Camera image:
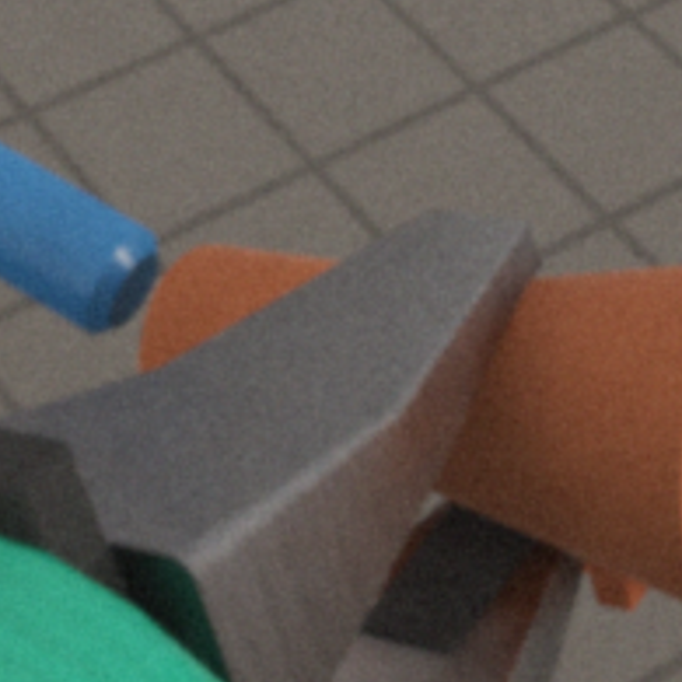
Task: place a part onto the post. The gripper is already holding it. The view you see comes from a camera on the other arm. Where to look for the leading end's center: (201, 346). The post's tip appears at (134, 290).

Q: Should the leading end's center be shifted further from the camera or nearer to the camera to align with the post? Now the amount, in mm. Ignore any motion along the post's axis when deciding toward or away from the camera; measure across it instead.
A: Nearer, 2 mm
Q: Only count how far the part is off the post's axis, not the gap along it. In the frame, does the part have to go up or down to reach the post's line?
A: It has to go up in the frame.
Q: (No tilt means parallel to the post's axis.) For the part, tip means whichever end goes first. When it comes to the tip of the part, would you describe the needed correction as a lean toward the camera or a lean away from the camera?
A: Toward
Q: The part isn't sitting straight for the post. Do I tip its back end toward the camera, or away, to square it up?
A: Away
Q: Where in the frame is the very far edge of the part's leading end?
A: (257, 367)
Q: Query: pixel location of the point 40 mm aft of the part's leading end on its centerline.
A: (561, 406)
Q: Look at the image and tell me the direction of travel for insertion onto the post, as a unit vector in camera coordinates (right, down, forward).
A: [-0.80, -0.46, 0.39]
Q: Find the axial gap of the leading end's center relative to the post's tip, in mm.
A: 8 mm
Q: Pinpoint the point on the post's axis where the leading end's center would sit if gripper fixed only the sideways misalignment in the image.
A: (202, 331)
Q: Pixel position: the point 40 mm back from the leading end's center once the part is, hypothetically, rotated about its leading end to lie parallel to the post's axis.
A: (557, 559)
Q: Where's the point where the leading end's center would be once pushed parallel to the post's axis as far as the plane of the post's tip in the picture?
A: (132, 305)
